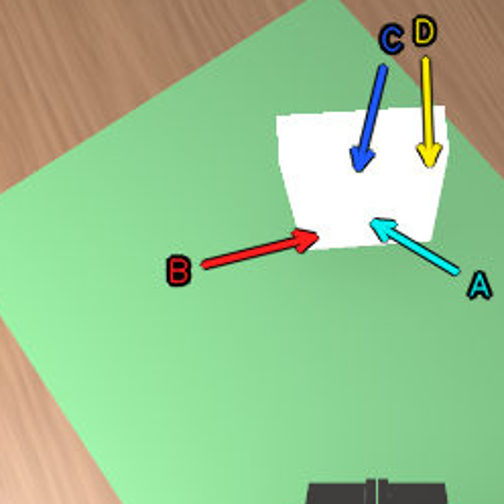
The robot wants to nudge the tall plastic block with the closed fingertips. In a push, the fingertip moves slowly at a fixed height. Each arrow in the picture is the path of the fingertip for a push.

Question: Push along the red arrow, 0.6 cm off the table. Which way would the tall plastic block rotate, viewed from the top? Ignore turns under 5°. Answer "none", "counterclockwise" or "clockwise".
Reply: none
